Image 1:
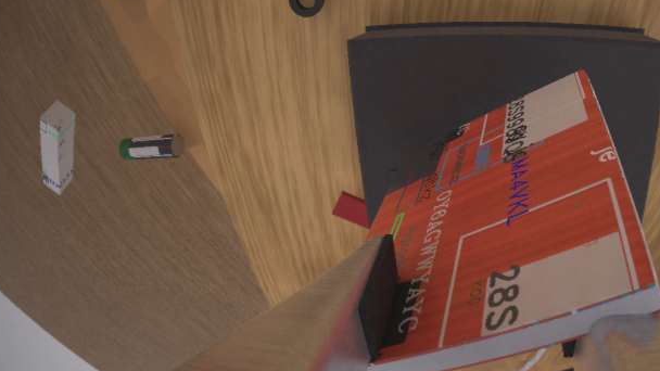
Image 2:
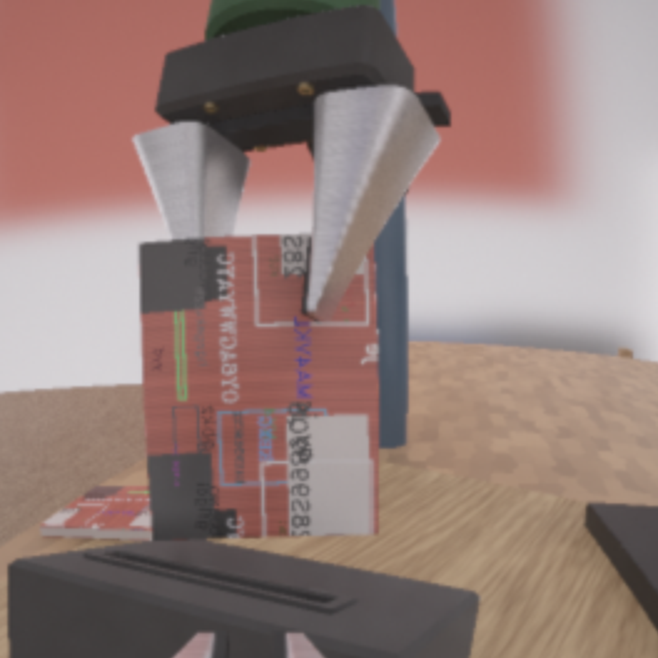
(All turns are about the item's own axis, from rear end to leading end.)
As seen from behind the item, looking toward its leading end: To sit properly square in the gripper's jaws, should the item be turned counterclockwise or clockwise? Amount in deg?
29° clockwise

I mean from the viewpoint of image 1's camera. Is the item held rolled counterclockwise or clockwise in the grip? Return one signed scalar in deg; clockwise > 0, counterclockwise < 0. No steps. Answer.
-29

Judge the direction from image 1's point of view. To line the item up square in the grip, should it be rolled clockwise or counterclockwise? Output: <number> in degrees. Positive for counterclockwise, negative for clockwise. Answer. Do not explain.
-29

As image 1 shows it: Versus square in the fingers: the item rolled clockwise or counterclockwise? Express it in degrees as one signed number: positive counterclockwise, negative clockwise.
29
